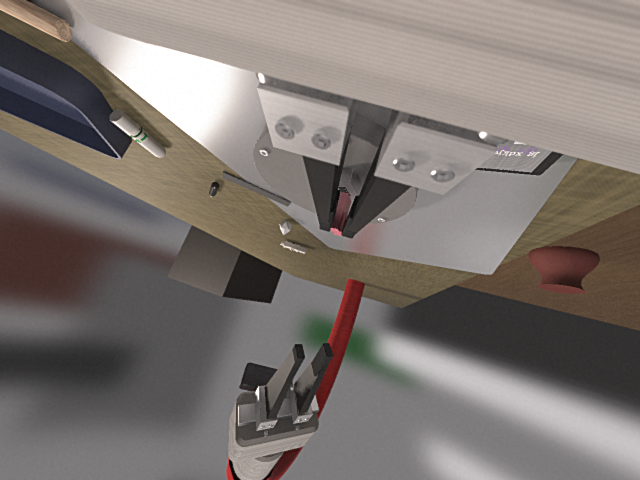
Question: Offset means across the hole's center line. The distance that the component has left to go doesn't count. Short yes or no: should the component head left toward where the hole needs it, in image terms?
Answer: Yes
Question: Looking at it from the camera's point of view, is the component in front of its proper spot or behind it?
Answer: front
